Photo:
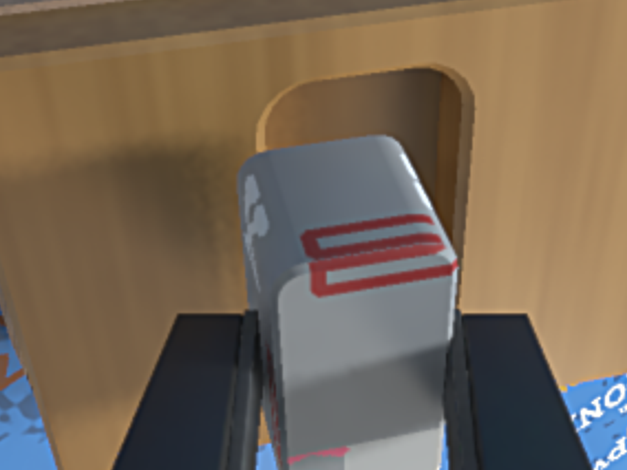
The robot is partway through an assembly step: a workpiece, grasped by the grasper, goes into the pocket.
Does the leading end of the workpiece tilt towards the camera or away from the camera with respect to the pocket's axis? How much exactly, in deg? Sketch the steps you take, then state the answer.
Leading end at (323, 271)
20 mm back along its center line: (364, 391)
If it were straight, that would be at (364, 391)
The difference has a component of 0.0 px towards the camera
At about 6.18 px/mm, that's 0.0 / 6.18 = 0.0 mm
Its rear end leans asin(0.0 / 20) = 0° that way
Answer: 0 degrees
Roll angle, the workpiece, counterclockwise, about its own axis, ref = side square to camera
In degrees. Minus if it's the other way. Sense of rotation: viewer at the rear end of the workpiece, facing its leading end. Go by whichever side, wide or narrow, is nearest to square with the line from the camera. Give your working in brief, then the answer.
Across its leading end, its midline runs from (251, 282) to (393, 259)
Square to the camera, that would run from (254, 294) to (391, 247)
So it's rolled about 13° clockwise
Answer: -13
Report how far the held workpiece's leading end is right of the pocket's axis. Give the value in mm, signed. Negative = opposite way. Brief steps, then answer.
Leading end at (323, 271), pocket at (367, 228)
Gap along the axis ≈ 6.9 mm
Pushed straight in, it lands at (310, 235)
Its miss has a component of 55.4 px left
Scale that way ≈ 7.98 px/mm
Offset = 55.4 / 7.98 = 6.9 mm
Answer: -6.9
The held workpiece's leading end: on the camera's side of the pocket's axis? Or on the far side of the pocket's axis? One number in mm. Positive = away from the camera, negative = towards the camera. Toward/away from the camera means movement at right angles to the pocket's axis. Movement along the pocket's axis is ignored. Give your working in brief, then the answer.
Leading end at (323, 271), pocket at (367, 228)
Gap along the axis ≈ 6.9 mm
Pushed straight in, it lands at (310, 235)
Its miss has a component of 13.3 px towards the camera
Scale that way ≈ 6.04 px/mm
Offset = 13.3 / 6.04 = 2.2 mm
Answer: -2.2
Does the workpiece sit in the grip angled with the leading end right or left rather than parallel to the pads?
left
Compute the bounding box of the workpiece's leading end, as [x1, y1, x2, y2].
[240, 133, 397, 387]
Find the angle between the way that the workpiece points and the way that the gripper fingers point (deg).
14
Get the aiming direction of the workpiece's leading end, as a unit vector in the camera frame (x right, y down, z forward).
[-0.24, -0.64, 0.73]
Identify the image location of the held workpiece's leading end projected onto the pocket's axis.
(381, 263)
